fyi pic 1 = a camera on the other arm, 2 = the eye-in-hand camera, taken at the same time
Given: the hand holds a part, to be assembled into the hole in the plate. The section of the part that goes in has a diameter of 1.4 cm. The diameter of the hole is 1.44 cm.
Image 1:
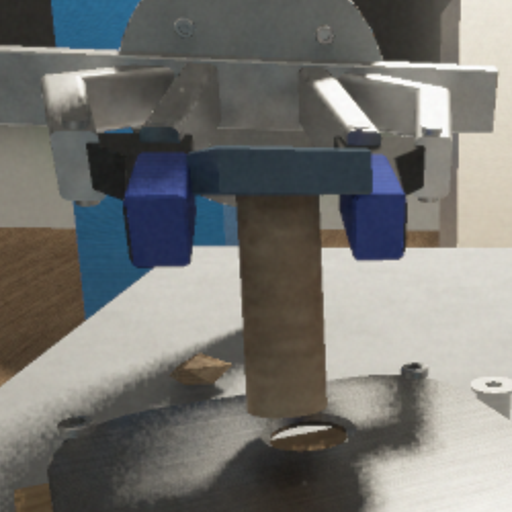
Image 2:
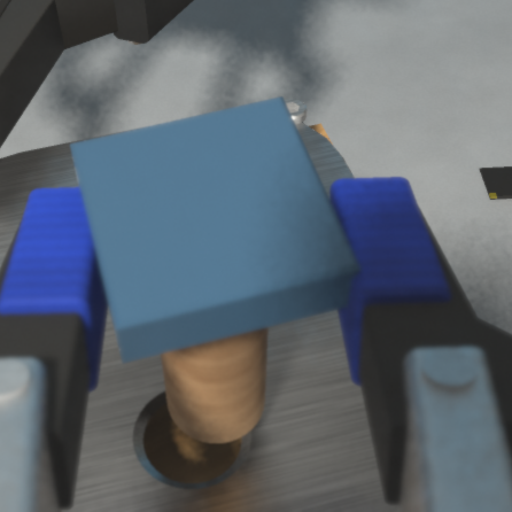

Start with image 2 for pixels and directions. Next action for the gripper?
Tilt the part's tail end 7° away from the camera, pivoting on its lower end. Move the part 3.8 mm left and 2.2 mm toward the camera. Then push it straight in.
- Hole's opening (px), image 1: (308, 431)
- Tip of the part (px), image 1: (287, 407)
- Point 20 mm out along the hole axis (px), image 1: (305, 328)
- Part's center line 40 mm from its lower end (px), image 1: (277, 183)
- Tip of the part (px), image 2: (215, 397)
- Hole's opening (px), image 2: (191, 434)
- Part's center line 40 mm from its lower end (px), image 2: (207, 231)
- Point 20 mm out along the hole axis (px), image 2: (185, 352)
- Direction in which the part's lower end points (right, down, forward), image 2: [0.06, 0.62, 0.79]
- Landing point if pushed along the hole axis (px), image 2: (216, 420)
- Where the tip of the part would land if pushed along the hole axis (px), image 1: (289, 438)
